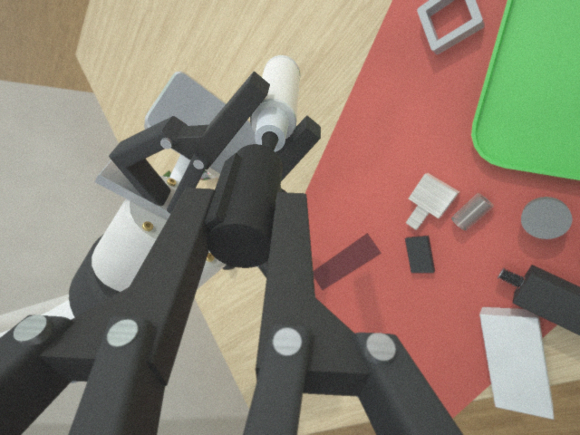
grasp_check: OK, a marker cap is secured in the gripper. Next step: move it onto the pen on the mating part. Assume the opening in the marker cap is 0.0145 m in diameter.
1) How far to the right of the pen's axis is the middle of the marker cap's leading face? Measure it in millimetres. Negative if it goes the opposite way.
-2.4

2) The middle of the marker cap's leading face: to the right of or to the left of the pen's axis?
Left
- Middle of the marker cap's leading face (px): [257, 165]
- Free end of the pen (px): [267, 151]
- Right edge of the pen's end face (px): [272, 153]
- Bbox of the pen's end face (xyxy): [262, 147, 272, 156]
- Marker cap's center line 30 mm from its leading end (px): [244, 228]
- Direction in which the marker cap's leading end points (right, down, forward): [0.04, -0.68, 0.73]
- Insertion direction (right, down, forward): [0.04, -0.68, 0.73]

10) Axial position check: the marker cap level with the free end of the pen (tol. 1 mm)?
No
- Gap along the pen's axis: 10.1 mm
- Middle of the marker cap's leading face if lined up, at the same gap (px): [264, 167]
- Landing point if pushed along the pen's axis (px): [261, 149]
